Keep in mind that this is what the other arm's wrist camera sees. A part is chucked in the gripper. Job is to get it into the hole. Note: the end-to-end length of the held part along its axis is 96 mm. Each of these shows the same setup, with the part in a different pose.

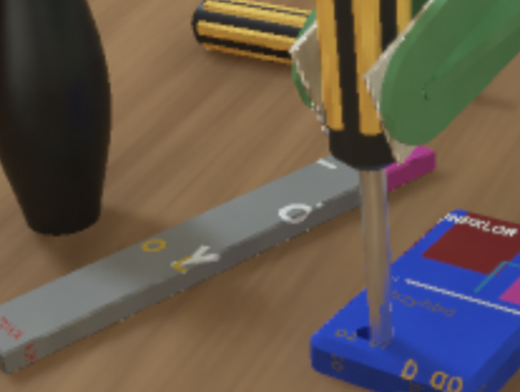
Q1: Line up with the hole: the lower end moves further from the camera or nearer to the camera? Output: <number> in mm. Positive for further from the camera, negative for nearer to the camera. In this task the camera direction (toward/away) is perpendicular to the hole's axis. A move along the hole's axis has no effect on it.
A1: 2

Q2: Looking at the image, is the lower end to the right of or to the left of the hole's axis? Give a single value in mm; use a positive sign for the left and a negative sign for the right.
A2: -3

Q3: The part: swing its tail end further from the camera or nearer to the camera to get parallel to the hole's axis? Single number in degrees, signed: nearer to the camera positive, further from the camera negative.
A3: -6
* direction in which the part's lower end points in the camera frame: [0.17, 0.75, 0.64]

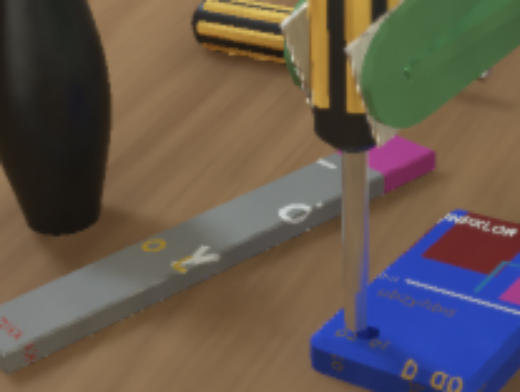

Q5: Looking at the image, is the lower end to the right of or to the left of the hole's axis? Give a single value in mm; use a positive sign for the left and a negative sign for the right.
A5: 2

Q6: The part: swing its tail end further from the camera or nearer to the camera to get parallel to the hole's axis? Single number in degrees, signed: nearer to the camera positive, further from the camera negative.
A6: -3
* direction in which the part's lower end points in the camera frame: [0.12, 0.78, 0.61]

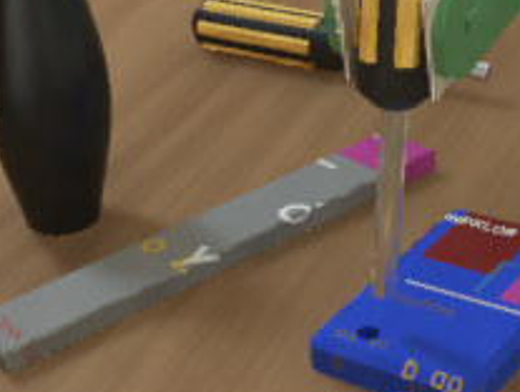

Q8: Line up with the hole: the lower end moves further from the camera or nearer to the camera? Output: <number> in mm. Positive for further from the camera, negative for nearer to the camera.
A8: -3

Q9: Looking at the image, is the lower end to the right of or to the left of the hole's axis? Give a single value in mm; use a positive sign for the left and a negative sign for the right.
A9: -3

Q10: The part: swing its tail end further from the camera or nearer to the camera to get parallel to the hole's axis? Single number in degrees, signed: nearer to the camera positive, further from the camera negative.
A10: -1
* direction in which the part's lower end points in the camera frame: [0.07, 0.80, 0.59]

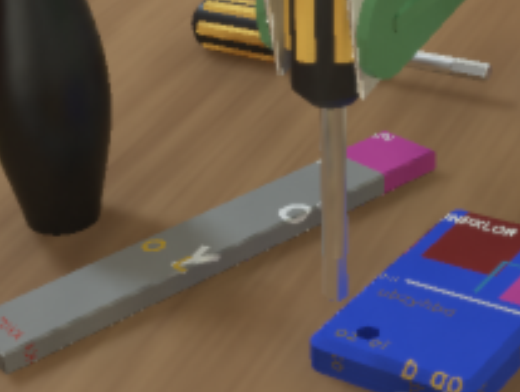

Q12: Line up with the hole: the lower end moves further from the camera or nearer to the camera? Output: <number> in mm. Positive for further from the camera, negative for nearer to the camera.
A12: 2

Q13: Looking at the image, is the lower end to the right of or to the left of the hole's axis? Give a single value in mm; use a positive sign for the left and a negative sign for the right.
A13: 6

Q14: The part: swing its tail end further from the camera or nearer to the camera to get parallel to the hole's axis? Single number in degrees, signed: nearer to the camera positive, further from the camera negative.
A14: 0
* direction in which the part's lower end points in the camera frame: [0.11, 0.82, 0.57]

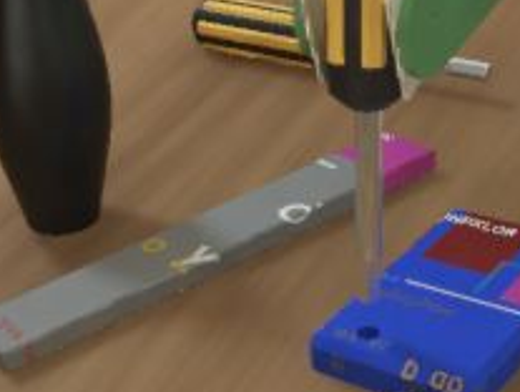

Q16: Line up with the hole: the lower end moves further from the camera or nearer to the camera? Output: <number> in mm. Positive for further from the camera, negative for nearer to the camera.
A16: 0

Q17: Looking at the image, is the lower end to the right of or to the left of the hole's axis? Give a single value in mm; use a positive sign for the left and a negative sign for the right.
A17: 0

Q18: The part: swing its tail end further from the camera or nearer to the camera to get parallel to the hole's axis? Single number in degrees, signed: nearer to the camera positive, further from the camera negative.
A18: 0
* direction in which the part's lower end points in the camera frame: [0.11, 0.82, 0.57]

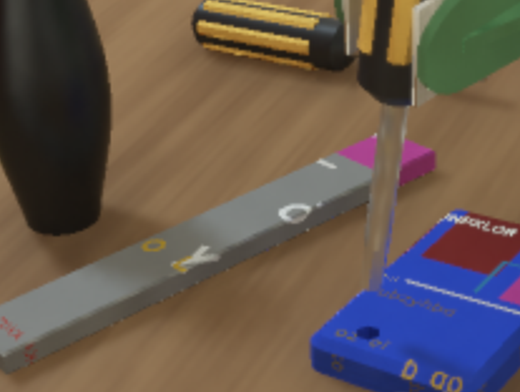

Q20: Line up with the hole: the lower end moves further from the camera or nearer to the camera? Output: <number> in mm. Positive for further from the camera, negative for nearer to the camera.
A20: -1

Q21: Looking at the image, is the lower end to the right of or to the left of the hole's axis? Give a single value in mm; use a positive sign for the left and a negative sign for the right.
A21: -1

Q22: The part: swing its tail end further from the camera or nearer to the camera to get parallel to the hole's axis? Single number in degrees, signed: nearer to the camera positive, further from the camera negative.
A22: -4
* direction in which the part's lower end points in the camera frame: [0.01, 0.77, 0.63]

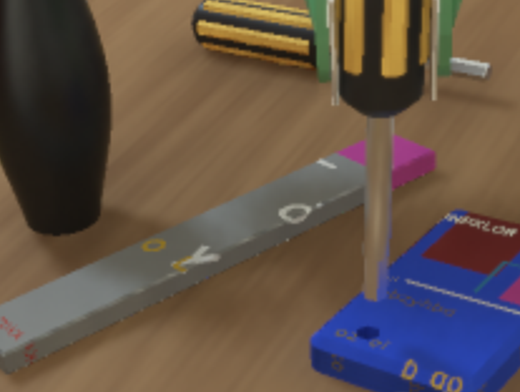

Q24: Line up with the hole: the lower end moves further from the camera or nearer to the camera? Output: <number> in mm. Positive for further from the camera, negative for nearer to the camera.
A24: 1

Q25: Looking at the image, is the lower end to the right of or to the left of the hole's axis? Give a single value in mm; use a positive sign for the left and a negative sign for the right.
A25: -1

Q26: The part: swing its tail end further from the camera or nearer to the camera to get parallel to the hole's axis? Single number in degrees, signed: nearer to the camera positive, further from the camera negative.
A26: -5
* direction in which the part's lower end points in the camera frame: [0.10, 0.77, 0.63]

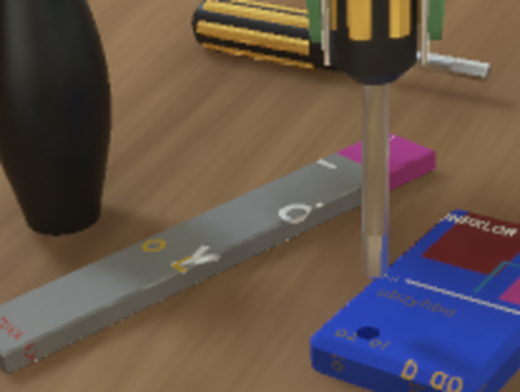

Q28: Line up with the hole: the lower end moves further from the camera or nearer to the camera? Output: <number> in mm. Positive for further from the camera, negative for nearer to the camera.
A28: -4

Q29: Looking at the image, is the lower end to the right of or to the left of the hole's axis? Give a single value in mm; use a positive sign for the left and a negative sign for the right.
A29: -1

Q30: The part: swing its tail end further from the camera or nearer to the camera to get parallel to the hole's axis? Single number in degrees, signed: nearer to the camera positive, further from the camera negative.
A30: 0
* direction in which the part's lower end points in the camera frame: [0.11, 0.82, 0.57]
